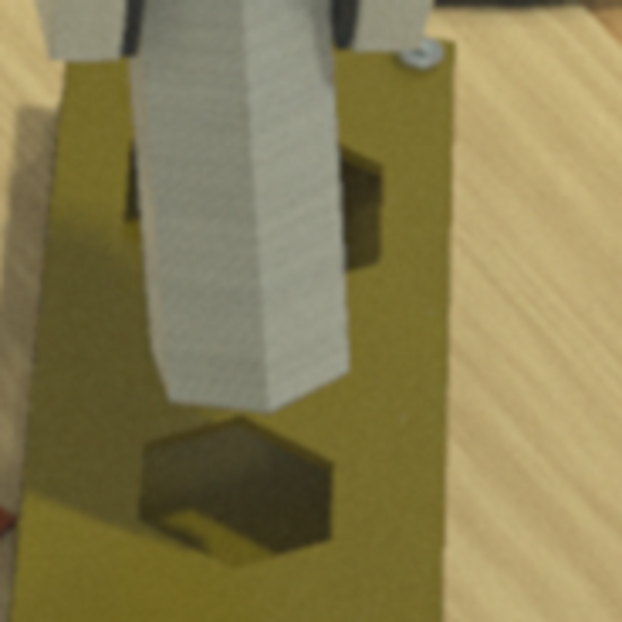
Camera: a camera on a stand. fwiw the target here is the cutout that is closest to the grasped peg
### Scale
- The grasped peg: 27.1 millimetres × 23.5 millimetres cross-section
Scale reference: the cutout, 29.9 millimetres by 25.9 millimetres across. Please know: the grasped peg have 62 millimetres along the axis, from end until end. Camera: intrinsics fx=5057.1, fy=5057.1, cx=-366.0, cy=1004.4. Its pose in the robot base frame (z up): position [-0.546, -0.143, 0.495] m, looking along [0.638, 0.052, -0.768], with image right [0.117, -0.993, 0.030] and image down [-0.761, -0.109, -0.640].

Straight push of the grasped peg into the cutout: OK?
Not yet. Tilt the grasped peg's rear end 11 degrees right and 11 degrees closer to the camera, pivoting on its leading end. Roll it 12 degrees clockwise, as seen from its rear end. Shift the grasped peg 1.0 mm right. Then push it straight in.
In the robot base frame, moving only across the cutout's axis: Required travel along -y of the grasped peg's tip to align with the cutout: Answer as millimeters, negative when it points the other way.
1.0
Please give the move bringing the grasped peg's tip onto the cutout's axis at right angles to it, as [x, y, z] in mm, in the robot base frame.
[-0.5, -1.0, 0.0]
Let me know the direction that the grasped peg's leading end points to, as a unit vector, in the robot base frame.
[-0.20, -0.18, -0.96]
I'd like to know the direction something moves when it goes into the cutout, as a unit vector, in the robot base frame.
[0.00, 0.00, -1.00]
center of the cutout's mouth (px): (237, 491)
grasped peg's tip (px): (250, 365)
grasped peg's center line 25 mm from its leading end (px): (238, 197)
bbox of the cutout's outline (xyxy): [138, 417, 335, 566]
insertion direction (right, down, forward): [-0.03, 0.64, 0.77]
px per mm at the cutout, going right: 7.5
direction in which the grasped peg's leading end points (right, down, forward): [0.13, 0.78, 0.61]
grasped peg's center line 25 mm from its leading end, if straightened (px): (274, 220)
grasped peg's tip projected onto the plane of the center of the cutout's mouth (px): (229, 487)
